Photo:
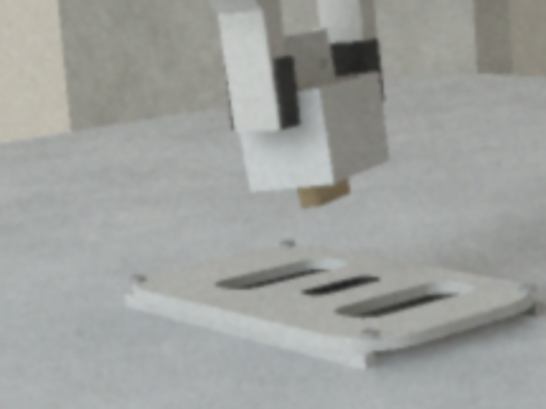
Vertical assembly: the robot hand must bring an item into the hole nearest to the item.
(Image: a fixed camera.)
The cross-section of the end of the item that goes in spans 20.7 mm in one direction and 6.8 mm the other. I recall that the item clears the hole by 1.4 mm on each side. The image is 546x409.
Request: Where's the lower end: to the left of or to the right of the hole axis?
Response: left

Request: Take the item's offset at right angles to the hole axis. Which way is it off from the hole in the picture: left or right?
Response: Left

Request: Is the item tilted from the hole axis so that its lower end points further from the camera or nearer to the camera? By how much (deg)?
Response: nearer, 2.7°

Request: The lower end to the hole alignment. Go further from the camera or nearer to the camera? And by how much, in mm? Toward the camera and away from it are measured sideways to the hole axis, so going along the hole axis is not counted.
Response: Unclear from this view: probably between 11.0 mm nearer and 1.0 mm further. A closer look or another angle would help.

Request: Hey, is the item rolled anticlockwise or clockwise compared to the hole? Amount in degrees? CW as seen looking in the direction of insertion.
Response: anticlockwise, 25.5°

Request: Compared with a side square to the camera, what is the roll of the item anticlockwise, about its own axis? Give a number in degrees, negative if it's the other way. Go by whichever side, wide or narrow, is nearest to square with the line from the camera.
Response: -27.1

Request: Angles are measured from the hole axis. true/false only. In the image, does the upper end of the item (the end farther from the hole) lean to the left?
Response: true

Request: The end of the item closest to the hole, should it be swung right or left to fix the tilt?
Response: It should be swung left.

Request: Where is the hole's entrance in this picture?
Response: [341, 285]

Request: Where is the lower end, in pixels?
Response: [326, 200]

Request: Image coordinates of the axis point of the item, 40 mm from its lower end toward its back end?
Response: [302, 50]

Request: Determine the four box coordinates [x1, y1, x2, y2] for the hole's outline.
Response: [301, 275, 380, 295]

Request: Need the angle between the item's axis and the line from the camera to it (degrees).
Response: 82.5°

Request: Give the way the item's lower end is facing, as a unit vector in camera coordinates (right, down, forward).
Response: [0.15, 0.98, 0.11]

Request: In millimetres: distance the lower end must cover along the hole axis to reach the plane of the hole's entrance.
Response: 22.4 mm

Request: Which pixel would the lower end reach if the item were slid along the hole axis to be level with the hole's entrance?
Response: [332, 283]

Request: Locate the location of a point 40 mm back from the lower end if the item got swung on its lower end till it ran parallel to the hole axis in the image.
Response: [314, 49]

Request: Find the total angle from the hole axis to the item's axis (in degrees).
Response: 5.3°
